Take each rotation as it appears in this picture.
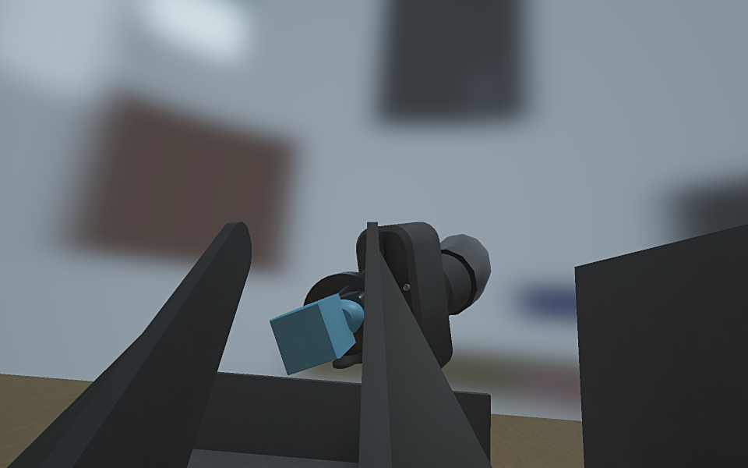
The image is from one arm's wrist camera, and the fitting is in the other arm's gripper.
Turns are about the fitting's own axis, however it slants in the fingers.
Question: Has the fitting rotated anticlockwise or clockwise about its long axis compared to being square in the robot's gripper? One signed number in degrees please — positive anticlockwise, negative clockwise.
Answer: +15

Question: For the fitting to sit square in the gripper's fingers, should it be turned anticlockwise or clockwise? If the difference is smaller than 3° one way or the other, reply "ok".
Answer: clockwise
